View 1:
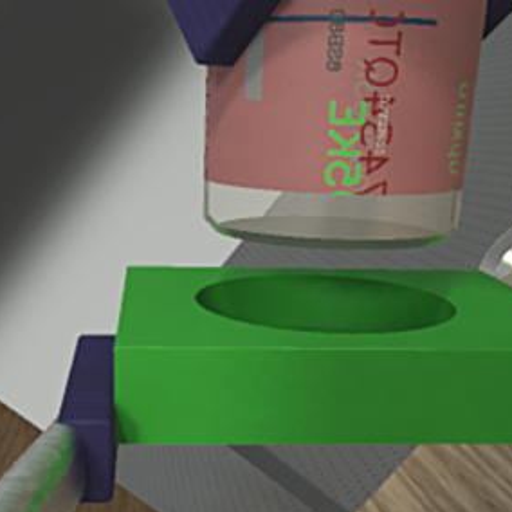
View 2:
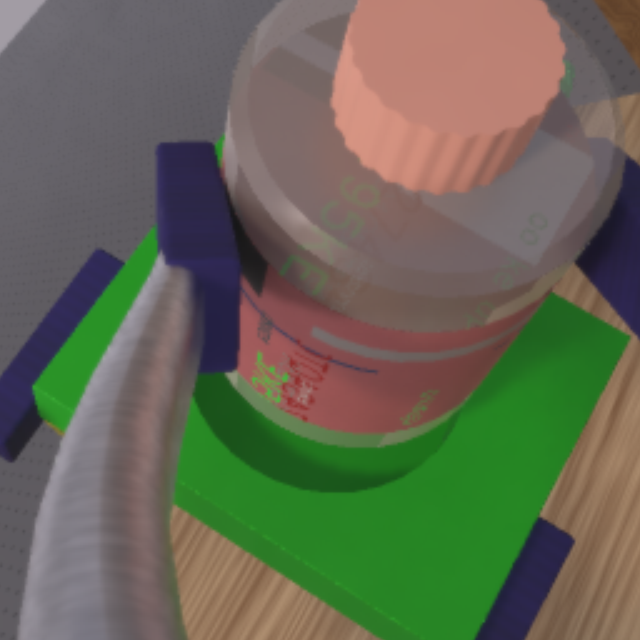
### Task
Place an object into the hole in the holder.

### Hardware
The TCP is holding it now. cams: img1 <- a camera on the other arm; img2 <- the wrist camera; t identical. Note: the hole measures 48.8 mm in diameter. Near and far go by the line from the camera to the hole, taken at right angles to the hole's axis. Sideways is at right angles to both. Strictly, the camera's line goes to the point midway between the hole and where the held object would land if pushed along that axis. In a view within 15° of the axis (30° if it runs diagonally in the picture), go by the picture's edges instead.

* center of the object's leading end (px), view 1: (326, 230)
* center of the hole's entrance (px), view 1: (323, 300)
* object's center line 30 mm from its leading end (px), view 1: (340, 56)
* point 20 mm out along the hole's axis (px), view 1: (331, 191)
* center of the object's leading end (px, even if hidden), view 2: (347, 312)
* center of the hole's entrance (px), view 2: (327, 352)
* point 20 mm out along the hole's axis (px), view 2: (345, 305)
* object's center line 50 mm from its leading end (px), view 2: (413, 151)
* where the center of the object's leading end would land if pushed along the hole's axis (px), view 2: (336, 341)
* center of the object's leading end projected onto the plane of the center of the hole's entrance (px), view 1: (322, 297)

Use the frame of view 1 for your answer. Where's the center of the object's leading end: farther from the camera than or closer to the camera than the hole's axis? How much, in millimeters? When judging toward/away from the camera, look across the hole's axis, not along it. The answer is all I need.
farther, 3 mm

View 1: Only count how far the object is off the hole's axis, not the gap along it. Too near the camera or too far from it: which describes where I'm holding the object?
Too far from it.

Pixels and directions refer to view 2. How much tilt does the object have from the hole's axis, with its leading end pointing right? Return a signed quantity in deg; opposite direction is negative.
0
